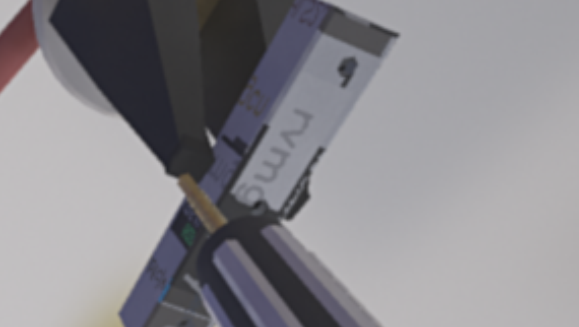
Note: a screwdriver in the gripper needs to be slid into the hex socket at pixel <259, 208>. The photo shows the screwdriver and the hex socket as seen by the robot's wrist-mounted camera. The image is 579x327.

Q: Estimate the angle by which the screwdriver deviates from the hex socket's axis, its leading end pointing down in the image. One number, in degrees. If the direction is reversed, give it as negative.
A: 1.2

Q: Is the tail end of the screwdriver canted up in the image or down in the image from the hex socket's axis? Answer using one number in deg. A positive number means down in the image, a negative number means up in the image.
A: -1.2

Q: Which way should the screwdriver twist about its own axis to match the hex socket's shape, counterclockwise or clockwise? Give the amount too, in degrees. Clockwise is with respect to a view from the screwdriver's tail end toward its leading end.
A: Can't tell exactly from this view: probably between 13.0° clockwise and 18.0° counterclockwise. A closer look or another angle would help.

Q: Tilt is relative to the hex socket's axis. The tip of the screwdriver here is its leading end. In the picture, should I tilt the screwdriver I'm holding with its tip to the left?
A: Yes

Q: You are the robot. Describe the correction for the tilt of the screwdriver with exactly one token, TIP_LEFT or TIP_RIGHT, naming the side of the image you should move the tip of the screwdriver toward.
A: TIP_LEFT

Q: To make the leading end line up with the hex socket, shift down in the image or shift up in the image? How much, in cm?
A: down, 0.63 cm

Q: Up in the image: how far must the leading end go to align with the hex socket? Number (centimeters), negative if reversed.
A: -0.63

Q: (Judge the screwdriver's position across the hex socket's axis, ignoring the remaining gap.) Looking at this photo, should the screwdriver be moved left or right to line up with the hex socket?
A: It should be moved right.

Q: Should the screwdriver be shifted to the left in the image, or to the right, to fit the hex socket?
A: It should be shifted to the right.
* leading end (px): (184, 181)
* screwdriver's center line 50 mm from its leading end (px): (258, 279)
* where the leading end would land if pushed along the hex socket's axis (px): (180, 176)
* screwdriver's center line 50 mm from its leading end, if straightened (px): (276, 285)
